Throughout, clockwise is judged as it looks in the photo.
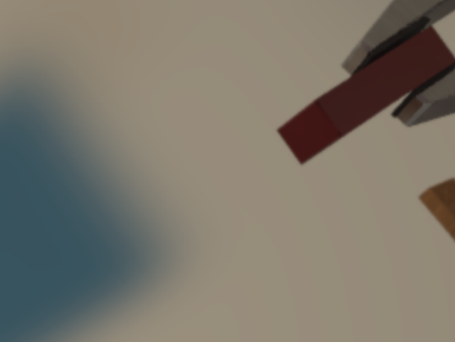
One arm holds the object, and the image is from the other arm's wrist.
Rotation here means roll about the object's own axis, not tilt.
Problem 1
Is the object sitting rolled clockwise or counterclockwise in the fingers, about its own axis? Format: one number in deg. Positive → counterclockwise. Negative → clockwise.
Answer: -12
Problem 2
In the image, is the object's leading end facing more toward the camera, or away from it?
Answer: Toward
